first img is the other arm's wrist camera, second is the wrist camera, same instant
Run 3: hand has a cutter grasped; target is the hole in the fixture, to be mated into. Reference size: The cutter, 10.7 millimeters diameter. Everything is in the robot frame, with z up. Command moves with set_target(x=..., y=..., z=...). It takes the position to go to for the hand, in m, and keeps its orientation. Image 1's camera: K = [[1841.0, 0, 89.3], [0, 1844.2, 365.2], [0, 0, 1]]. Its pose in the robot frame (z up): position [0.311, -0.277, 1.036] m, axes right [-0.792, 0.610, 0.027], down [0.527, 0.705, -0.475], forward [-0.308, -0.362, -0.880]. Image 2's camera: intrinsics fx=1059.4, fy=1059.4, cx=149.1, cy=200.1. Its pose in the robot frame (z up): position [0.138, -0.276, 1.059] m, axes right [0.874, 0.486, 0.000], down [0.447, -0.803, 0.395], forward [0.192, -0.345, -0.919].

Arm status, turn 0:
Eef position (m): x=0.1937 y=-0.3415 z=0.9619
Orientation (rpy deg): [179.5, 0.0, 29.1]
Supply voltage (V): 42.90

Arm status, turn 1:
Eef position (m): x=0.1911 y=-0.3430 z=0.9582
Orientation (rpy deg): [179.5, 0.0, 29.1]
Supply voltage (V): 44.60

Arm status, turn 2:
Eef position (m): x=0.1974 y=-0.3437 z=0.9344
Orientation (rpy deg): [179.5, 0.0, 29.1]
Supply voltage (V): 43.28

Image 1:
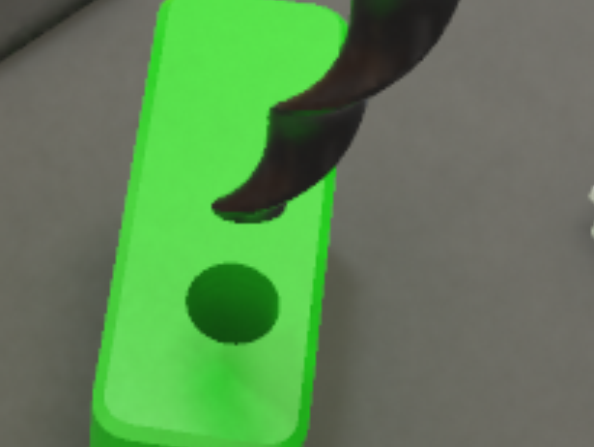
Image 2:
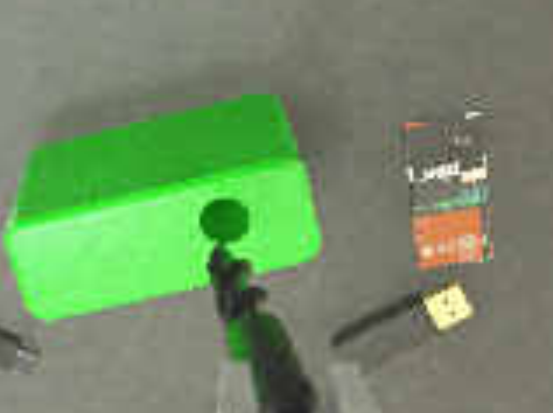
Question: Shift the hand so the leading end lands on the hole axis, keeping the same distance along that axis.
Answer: set_target(x=0.1979, y=-0.3429, z=0.9344)

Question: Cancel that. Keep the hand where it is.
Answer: set_target(x=0.1974, y=-0.3437, z=0.9344)

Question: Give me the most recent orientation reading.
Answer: [179.5, 0.0, 29.1]
